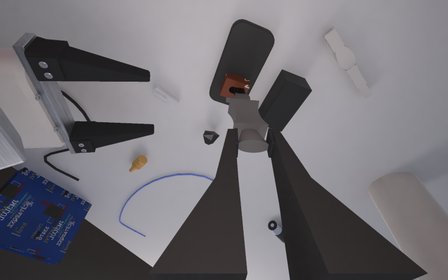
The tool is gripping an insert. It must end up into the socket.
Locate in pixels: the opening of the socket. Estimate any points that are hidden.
(234, 90)

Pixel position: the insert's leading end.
(239, 90)

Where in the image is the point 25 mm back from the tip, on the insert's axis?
(242, 104)

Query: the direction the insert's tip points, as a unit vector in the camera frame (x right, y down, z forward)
[-0.06, -0.63, 0.77]

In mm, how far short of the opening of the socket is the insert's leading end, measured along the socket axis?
3 mm

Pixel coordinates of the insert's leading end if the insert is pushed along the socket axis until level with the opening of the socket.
(239, 89)

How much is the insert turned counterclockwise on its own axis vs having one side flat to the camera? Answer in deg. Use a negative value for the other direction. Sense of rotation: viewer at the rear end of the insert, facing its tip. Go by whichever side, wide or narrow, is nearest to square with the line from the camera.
-22

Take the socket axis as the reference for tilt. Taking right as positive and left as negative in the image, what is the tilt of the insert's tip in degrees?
-5°

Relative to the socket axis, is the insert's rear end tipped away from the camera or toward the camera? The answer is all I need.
Toward

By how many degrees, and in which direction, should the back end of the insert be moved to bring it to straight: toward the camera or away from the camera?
3°, away from the camera

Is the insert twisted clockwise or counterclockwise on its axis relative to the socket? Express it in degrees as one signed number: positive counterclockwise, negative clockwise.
13

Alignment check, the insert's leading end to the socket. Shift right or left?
Left

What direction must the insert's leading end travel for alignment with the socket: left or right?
Left

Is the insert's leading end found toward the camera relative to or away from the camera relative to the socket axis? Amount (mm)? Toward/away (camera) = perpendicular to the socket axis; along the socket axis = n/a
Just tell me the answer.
1 mm toward

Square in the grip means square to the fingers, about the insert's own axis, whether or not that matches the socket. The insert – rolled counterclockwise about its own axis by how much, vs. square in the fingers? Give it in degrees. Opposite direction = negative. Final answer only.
-7
